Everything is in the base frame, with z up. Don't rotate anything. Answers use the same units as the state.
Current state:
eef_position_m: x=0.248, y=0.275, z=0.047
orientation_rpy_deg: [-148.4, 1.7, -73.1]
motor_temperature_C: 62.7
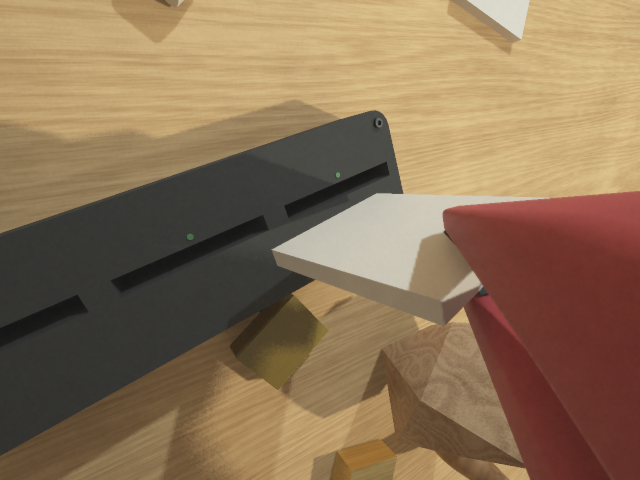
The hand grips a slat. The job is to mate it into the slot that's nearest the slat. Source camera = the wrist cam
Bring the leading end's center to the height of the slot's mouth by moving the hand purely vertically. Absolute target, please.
x=0.248, y=0.275, z=0.034
